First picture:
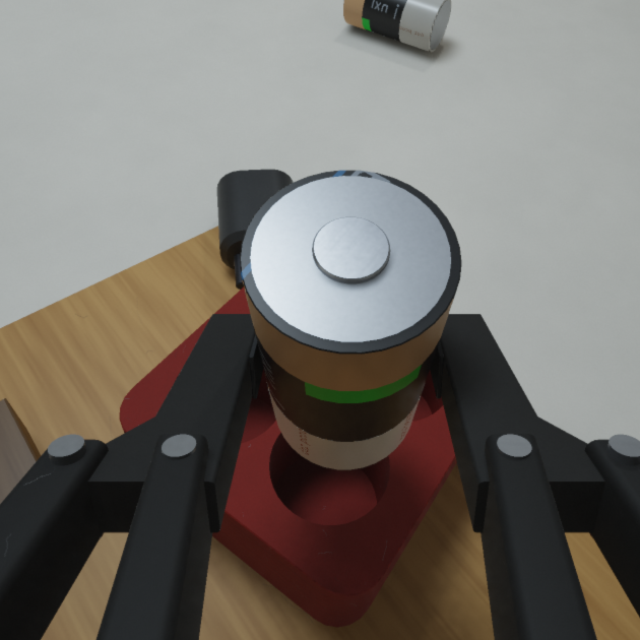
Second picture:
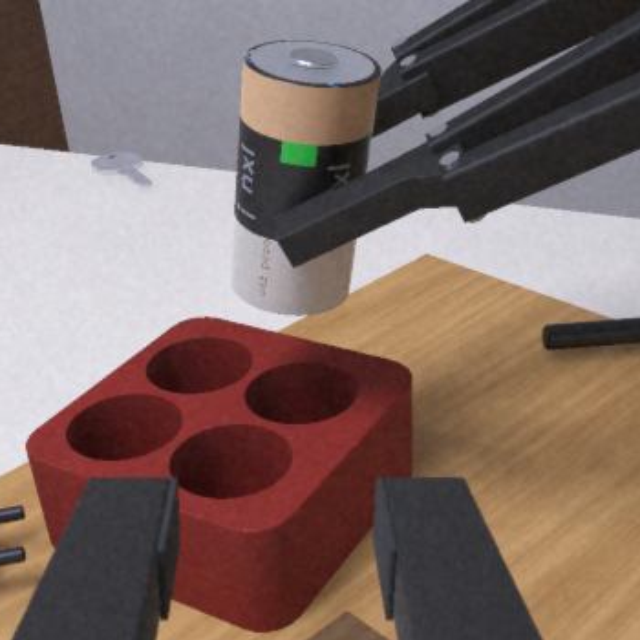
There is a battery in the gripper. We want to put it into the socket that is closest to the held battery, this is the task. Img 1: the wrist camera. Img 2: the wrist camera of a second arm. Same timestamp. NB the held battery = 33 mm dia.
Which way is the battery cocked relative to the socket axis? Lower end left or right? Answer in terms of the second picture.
Left

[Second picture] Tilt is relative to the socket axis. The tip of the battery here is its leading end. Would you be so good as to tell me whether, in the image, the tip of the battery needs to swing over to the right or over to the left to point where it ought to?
It needs to swing 9° over to the right.

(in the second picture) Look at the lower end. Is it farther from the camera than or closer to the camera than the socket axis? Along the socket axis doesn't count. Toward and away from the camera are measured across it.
Farther

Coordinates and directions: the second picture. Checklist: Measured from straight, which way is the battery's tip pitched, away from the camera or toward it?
The tip is pitched 3° away from the camera.

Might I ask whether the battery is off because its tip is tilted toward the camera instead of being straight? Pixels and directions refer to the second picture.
No
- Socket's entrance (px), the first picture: (330,463)
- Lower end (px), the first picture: (344,399)
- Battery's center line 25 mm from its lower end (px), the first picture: (346,354)
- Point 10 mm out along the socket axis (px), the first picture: (332,447)
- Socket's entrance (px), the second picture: (301,392)
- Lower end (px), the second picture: (289,285)
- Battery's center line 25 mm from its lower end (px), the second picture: (298,201)
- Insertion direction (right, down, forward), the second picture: [0.08, 0.82, 0.57]
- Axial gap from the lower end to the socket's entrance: 34 mm
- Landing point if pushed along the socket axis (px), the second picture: (298,389)
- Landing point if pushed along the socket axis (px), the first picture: (334,461)

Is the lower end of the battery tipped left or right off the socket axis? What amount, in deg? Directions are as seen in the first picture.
2° right
